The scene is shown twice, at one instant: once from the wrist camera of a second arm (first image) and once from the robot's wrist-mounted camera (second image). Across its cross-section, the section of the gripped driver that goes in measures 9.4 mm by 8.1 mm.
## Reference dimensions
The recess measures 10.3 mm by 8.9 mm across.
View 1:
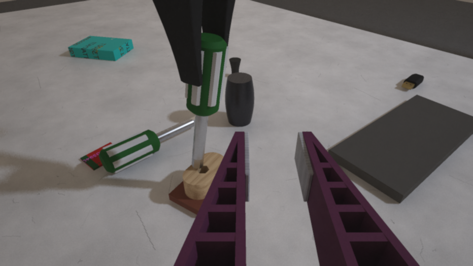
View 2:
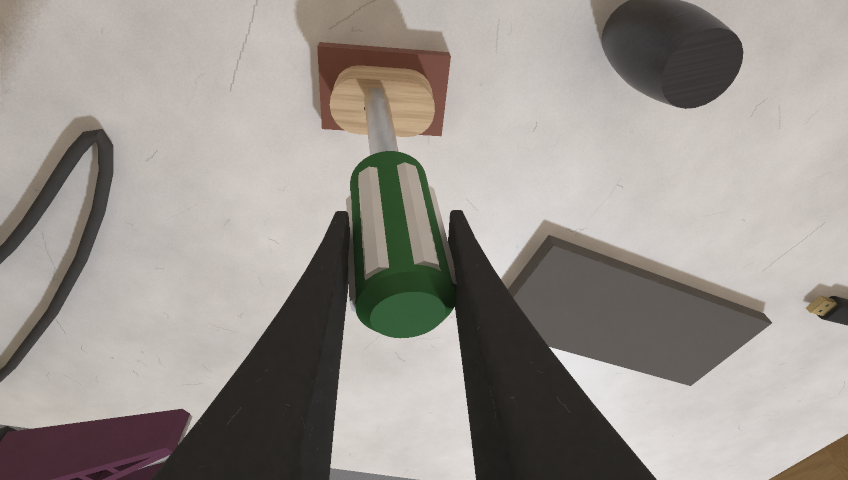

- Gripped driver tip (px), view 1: (197, 165)
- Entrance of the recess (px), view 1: (202, 169)
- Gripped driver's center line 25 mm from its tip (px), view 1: (199, 141)
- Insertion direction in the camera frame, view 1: [0.00, 0.80, 0.60]
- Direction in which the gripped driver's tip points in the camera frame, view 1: [-0.15, 0.81, 0.57]
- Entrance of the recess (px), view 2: (376, 109)
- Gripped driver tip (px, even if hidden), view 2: (376, 97)
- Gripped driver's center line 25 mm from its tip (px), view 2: (380, 130)
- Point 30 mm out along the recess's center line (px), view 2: (373, 141)
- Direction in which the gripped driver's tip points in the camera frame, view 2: [-0.15, -0.69, 0.71]
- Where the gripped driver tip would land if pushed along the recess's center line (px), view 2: (376, 95)
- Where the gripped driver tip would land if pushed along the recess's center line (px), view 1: (197, 167)

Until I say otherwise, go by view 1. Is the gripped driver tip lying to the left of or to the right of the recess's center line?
Left

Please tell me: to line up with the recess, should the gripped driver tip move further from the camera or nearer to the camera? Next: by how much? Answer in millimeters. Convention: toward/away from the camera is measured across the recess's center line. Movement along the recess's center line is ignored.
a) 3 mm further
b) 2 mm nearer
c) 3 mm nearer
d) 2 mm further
c

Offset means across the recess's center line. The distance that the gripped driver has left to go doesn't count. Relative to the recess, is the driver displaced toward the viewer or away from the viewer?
Away from the viewer

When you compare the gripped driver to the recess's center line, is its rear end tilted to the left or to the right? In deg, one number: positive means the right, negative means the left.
9

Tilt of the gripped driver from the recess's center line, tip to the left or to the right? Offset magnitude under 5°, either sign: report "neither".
Left

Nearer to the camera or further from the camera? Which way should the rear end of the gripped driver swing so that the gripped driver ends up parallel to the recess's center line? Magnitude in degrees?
0°

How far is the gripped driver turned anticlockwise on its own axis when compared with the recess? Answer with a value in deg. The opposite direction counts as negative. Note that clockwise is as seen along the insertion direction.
0

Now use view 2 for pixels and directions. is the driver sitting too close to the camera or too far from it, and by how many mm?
too close to the camera, 5 mm

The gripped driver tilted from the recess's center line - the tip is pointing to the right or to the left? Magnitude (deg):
6° left

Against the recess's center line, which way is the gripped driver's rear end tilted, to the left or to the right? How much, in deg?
6° right
